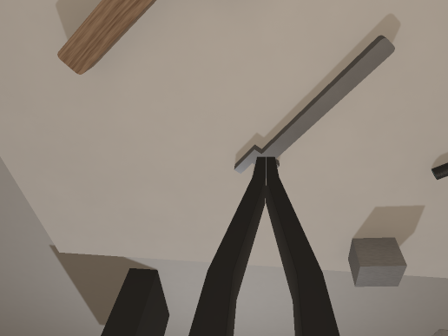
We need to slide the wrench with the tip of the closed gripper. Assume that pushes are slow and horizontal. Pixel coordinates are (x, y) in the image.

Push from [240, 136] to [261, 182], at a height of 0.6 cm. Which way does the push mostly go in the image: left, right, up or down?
down

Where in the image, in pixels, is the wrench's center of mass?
[299, 125]

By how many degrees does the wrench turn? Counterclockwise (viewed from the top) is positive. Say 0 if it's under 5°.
20
